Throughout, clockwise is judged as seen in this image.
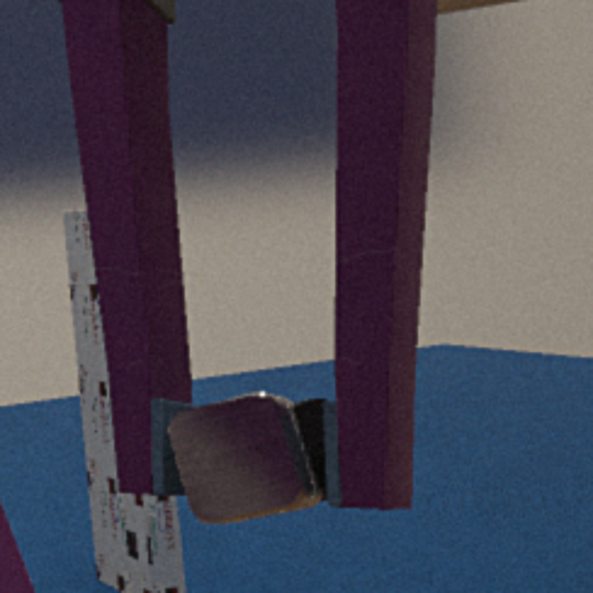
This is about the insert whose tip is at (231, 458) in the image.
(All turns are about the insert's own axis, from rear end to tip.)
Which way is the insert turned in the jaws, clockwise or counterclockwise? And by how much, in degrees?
counterclockwise, 15°
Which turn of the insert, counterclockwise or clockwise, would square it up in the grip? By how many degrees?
clockwise, 15°
